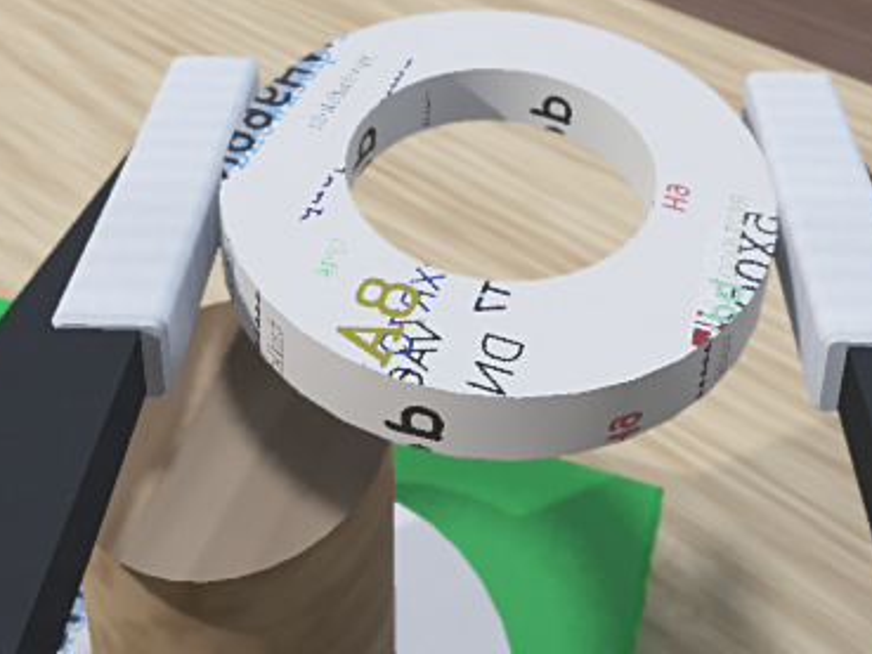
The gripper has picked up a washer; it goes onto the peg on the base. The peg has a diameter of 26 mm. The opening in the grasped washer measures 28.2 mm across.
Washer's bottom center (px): (496, 218)
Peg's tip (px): (234, 421)
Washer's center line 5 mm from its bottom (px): (500, 174)
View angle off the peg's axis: 41°
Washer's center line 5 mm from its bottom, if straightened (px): (498, 175)
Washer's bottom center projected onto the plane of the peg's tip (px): (495, 281)

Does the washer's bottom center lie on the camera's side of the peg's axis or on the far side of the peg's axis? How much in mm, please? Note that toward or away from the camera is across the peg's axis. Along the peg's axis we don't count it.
Far side, 12.5 mm

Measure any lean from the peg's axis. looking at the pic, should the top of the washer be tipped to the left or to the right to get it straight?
left

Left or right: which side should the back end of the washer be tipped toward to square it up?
Left

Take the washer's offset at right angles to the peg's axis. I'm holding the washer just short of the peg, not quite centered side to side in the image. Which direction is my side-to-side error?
Rightward.

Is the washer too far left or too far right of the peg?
right
